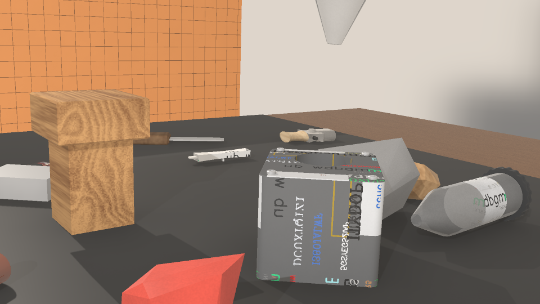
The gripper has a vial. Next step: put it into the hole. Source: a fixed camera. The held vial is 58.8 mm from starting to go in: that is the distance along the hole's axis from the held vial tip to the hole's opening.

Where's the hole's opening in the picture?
(323, 159)
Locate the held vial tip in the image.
(334, 44)
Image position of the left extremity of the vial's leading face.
(327, 43)
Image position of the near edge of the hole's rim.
(323, 165)
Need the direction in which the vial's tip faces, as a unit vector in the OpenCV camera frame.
[-0.11, 0.98, 0.14]
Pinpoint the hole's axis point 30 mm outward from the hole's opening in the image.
(326, 101)
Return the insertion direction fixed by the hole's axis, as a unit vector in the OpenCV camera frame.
[-0.03, 0.98, 0.20]
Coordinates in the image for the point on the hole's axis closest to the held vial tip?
(329, 44)
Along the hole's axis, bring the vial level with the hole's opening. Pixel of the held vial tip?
(327, 160)
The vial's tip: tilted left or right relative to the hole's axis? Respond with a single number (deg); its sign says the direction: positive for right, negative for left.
-4
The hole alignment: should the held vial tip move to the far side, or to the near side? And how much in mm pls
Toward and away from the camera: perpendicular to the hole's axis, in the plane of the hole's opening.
Can't tell exactly from this view: probably between 5.0 mm to the near side and 5.0 mm to the far side. A closer look or another angle would help.
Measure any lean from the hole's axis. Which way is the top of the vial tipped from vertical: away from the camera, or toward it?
away
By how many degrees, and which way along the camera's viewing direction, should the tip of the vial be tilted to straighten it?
4° away from the camera
